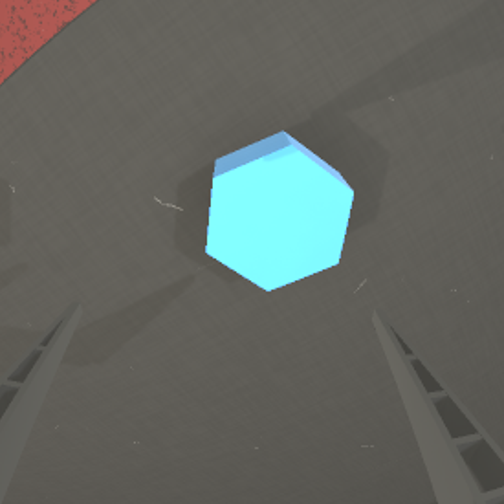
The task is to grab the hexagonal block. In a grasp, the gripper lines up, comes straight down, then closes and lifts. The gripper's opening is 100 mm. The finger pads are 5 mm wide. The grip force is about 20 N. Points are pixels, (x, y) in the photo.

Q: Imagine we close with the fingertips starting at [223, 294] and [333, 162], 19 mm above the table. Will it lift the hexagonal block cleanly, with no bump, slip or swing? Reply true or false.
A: true
